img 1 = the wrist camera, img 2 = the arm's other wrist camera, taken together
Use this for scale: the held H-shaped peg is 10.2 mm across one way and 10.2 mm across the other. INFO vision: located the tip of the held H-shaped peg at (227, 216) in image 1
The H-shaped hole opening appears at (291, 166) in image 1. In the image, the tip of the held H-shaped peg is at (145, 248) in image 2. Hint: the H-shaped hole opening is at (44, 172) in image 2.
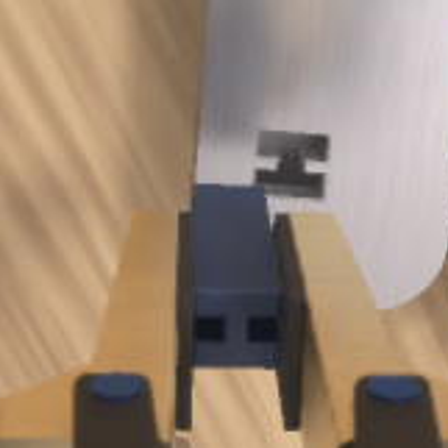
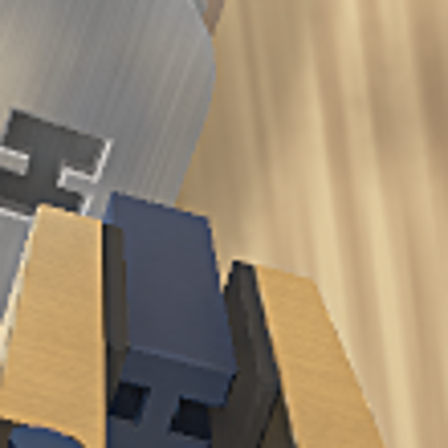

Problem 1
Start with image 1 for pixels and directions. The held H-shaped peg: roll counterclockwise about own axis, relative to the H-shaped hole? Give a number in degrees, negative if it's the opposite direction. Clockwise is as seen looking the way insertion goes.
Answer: 3
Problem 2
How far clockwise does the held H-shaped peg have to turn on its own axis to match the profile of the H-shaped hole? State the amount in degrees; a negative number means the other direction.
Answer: 3
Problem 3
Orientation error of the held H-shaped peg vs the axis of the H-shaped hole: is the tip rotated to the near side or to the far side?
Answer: far side
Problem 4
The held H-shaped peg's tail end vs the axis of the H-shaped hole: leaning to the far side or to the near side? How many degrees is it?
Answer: near side, 5°
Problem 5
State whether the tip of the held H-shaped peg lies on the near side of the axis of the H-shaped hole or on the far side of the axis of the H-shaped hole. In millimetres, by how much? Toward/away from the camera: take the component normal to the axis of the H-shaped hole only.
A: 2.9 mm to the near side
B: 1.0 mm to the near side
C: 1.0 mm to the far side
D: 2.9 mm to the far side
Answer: B
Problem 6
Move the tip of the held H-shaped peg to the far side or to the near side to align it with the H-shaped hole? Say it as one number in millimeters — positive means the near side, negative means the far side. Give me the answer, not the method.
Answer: -1.0
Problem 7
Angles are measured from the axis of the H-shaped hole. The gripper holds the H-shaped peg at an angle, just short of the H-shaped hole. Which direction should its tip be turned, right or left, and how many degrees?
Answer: Right, 2 degrees
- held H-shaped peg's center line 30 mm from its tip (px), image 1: (234, 303)
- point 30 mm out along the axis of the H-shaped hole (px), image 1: (299, 251)
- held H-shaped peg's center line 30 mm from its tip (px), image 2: (155, 373)
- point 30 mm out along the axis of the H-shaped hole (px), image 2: (55, 249)
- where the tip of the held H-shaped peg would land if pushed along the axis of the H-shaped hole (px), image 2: (129, 197)
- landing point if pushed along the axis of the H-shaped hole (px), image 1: (228, 163)
